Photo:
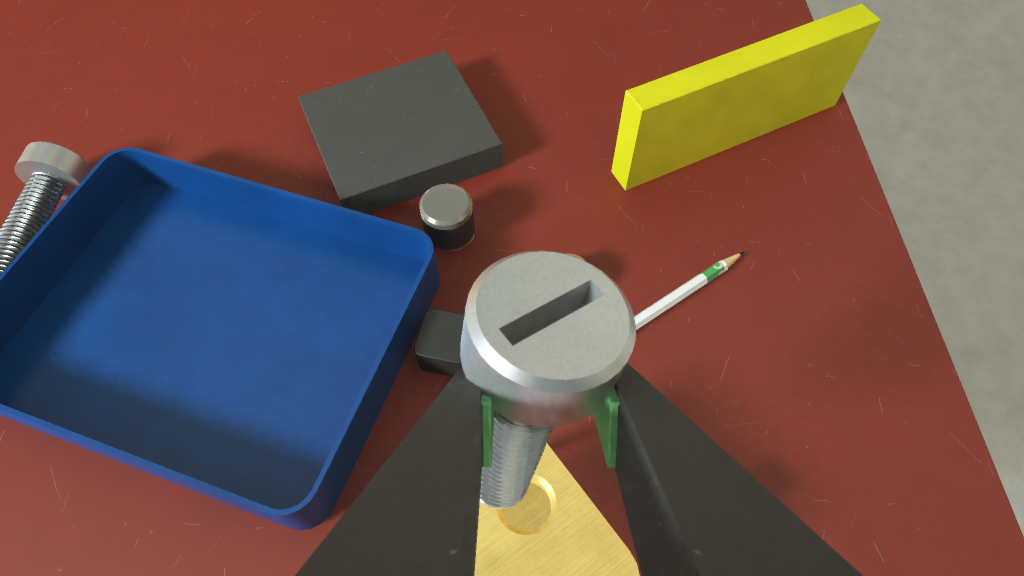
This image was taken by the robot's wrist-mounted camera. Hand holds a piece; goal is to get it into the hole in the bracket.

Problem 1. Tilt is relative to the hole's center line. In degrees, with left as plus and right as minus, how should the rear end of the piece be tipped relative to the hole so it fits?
+9°
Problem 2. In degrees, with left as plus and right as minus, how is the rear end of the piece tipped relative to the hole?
-9°
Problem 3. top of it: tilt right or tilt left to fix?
left
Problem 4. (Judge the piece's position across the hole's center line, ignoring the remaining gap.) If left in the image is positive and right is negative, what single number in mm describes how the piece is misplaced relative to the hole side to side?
+10 mm
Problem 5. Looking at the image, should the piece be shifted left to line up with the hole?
No
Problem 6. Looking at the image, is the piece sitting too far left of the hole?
Yes
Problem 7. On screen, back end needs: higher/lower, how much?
Lower, 7°
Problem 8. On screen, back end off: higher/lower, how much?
Higher, 7°
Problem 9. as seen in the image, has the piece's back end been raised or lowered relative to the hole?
it's been raised.
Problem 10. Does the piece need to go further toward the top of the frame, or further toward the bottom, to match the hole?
Further toward the top
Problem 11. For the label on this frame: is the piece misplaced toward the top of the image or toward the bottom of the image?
Bottom
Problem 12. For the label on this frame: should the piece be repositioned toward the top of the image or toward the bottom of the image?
Top
